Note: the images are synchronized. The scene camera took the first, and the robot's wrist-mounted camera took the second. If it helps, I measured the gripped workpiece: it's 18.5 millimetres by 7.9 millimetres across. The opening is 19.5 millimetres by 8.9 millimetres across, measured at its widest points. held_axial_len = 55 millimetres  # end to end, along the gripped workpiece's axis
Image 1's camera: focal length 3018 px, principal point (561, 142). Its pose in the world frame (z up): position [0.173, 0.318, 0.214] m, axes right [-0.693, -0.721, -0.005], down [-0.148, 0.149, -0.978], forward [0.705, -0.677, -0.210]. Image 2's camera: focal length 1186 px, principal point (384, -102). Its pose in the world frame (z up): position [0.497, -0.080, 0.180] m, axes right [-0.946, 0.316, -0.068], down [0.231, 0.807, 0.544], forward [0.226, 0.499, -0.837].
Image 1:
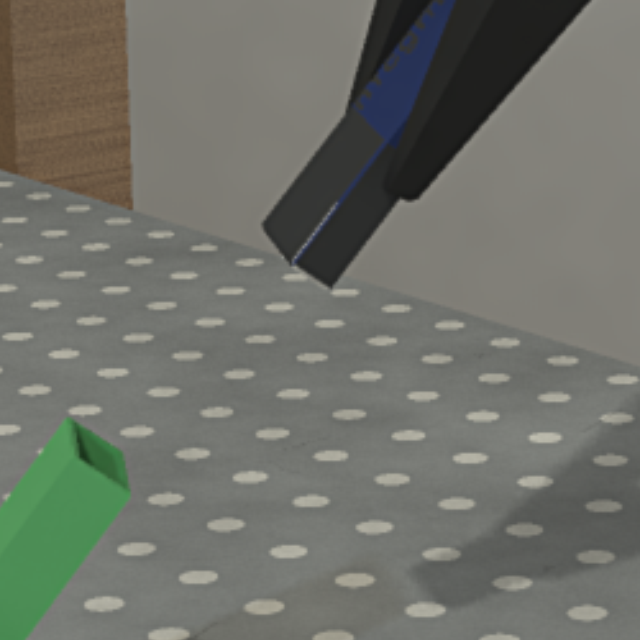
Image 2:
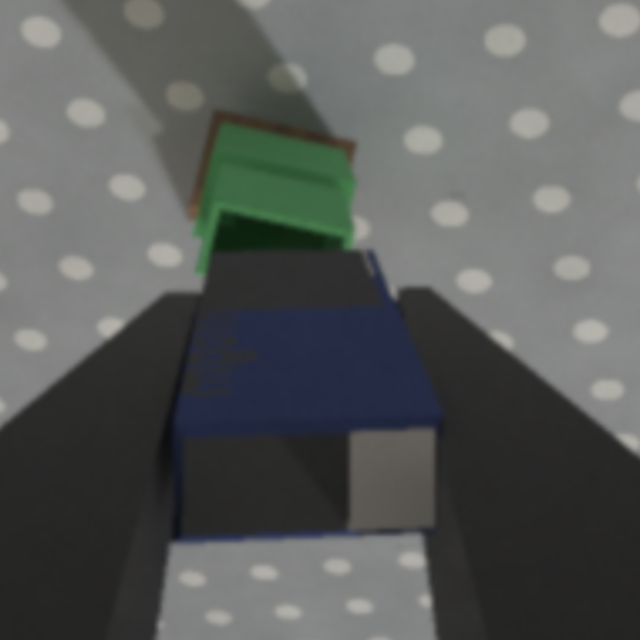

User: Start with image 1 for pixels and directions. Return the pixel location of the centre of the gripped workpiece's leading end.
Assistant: (293, 259)

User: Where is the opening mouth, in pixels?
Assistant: (99, 454)

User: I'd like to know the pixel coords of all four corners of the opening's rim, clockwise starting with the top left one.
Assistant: (74, 422), (118, 450), (125, 487), (79, 458)

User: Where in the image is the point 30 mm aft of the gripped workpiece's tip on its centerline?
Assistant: (404, 113)

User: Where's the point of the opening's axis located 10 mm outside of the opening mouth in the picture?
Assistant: (135, 405)

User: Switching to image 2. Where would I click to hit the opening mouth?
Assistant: (275, 252)

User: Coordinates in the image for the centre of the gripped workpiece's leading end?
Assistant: (291, 285)

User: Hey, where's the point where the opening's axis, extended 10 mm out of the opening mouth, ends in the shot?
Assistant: (276, 268)

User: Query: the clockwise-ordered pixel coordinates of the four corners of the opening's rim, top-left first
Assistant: (219, 208), (345, 237), (331, 295), (205, 267)

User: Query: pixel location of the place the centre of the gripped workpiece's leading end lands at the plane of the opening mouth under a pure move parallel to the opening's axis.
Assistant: (286, 207)

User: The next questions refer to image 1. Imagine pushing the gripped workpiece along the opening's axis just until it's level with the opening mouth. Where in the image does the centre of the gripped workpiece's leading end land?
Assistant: (133, 476)

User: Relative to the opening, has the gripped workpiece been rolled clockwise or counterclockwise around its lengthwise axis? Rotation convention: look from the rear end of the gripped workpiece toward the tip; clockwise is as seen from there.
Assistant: Counterclockwise

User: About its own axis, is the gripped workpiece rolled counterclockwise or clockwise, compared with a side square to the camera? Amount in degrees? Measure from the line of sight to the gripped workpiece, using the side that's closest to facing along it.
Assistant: Counterclockwise, 27 degrees

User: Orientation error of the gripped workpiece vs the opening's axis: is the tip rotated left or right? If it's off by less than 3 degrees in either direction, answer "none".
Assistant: none

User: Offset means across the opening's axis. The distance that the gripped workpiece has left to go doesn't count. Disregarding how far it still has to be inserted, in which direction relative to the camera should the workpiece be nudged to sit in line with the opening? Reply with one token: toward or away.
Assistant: toward

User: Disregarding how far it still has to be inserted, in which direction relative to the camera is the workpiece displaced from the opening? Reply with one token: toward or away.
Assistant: away

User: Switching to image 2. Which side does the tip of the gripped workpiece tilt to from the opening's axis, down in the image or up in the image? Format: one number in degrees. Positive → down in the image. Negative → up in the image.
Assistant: 1
